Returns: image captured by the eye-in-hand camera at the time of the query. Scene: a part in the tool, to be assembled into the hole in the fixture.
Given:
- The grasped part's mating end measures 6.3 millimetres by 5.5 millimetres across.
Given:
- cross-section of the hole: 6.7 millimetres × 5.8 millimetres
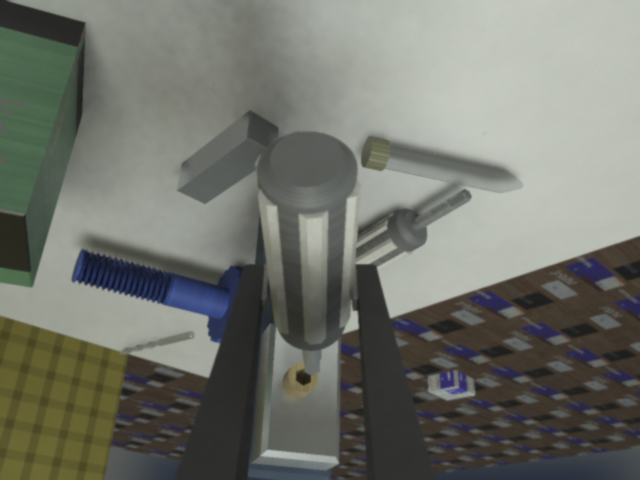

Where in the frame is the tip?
(312, 368)
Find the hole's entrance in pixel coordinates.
(303, 376)
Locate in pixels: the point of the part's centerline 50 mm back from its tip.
(310, 299)
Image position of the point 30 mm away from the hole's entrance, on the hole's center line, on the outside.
(330, 350)
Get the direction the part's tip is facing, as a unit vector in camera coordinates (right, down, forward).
[0.00, 0.56, 0.83]
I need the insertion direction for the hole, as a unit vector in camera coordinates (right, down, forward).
[-0.32, 0.47, 0.82]
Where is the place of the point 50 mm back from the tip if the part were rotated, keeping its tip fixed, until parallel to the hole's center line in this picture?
(366, 316)
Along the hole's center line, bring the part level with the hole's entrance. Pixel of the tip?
(303, 376)
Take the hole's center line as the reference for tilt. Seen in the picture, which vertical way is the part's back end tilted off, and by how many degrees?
Up, 5°
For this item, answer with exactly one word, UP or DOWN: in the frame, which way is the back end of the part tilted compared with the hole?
UP
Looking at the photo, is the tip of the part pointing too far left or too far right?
It's pointing too far right.
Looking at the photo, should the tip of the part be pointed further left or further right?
It should be pointed further left.
